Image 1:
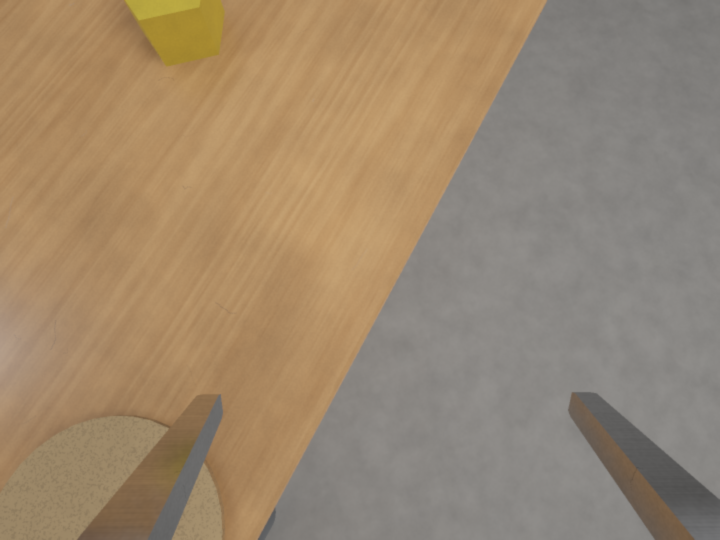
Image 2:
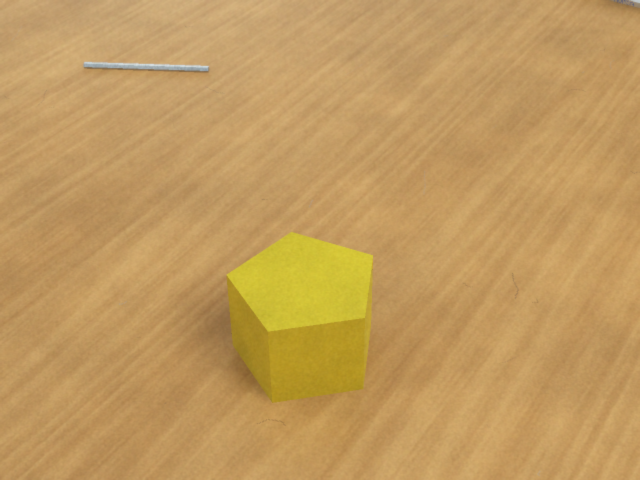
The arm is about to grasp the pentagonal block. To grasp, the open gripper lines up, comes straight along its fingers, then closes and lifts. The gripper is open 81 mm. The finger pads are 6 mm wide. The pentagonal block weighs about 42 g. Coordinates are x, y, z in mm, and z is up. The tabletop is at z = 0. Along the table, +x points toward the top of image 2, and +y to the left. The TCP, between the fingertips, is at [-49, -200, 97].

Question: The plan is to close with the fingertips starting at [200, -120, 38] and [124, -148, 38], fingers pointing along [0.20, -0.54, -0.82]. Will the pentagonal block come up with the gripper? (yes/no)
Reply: no
